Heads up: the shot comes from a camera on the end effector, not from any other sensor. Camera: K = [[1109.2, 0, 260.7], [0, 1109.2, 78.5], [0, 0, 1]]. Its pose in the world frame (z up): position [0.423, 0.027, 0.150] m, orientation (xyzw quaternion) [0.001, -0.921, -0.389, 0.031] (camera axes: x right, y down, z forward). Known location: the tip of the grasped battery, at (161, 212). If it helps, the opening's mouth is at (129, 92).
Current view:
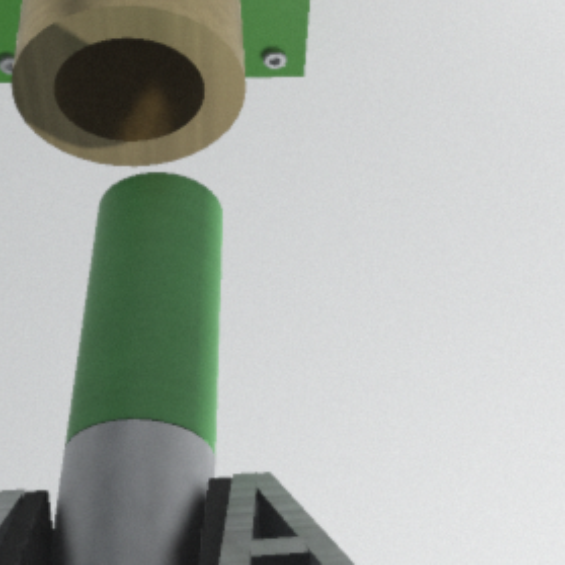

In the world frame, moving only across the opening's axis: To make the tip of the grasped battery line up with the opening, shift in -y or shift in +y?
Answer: -y
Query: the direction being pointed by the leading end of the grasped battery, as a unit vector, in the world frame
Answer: [-0.06, 0.06, -1.00]
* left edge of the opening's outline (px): (53, 90)
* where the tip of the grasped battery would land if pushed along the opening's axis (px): (161, 145)
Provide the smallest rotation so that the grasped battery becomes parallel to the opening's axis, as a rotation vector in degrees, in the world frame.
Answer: [-4, -3, 0]
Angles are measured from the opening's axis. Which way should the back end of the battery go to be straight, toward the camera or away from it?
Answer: Away from the camera, by 3.4°.
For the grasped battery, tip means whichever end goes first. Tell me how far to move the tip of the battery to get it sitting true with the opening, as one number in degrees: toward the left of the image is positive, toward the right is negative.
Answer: 3.4°
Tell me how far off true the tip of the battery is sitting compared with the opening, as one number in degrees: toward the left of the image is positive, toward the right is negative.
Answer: -3.4°
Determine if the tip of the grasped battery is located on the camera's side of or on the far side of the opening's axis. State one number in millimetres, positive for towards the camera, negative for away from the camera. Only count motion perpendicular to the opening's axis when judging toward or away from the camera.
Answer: -9.3
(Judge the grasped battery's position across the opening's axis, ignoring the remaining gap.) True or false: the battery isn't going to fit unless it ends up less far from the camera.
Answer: True
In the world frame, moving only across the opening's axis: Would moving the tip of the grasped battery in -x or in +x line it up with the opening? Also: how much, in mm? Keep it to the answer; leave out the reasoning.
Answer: +x, 3.3 mm
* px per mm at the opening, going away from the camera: 6.0
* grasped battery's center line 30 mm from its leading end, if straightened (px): (159, 462)
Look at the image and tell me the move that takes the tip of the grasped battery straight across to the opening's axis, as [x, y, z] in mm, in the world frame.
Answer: [3.3, -9.5, 0.0]
